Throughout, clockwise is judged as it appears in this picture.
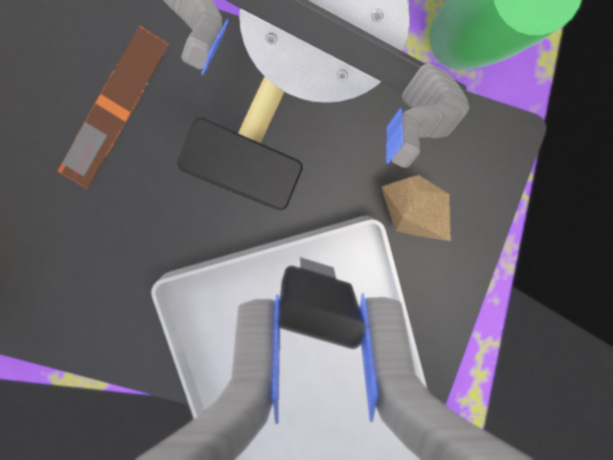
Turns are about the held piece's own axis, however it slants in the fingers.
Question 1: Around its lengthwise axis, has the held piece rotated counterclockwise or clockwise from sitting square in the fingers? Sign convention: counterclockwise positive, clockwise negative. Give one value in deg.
-18.4
